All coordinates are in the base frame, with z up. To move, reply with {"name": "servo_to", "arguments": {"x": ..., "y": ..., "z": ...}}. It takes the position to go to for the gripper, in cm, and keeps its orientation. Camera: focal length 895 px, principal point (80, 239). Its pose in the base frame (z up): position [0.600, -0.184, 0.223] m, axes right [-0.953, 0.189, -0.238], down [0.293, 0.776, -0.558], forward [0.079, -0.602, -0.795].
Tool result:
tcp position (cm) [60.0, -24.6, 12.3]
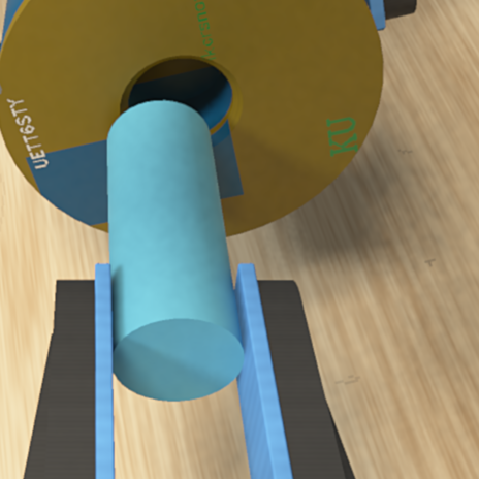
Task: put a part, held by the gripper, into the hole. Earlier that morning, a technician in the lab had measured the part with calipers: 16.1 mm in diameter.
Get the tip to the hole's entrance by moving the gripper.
{"name": "servo_to", "arguments": {"x": 59.5, "y": -24.8, "z": 12.6}}
